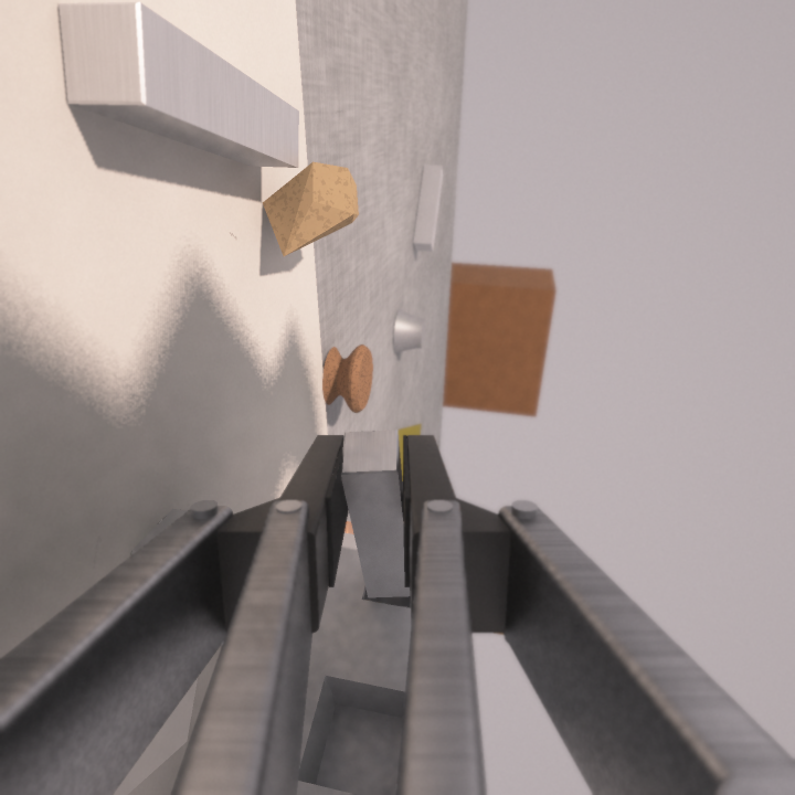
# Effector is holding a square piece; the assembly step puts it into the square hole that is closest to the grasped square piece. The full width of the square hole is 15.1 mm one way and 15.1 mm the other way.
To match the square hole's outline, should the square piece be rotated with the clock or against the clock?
with

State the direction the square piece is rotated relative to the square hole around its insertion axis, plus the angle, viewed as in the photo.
counterclockwise, 12°

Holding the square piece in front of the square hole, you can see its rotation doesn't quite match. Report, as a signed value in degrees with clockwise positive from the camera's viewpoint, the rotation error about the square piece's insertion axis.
-12 degrees
